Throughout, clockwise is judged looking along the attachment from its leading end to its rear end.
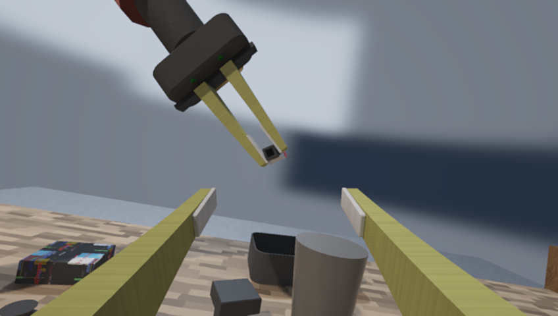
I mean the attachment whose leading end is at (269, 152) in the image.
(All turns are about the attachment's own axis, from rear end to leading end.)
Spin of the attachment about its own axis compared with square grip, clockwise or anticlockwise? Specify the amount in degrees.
clockwise, 15 degrees
